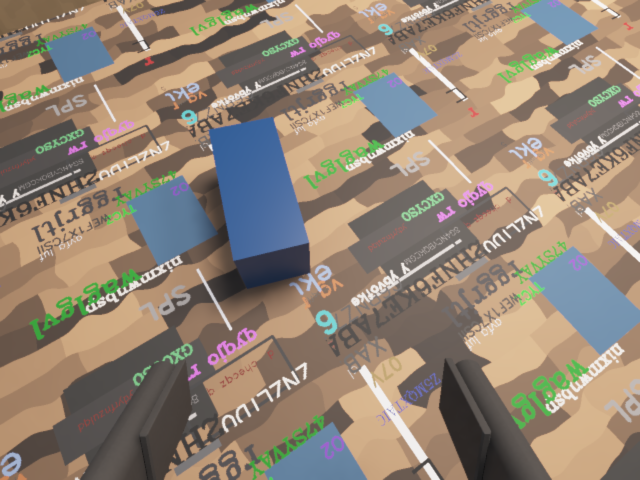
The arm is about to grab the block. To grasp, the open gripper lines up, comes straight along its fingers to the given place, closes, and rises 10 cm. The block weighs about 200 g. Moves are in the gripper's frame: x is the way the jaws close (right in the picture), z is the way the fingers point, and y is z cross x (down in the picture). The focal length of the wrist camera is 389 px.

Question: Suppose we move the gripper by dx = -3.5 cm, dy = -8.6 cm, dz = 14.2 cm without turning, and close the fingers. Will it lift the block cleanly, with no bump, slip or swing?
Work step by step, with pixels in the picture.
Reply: Open fingertips: [187, 110] and [327, 110]
Their height above the table: 7.8 cm
Way in: clear.
Between the pads: nothing. They close 2.9 cm to the side of it.
Answer: No.
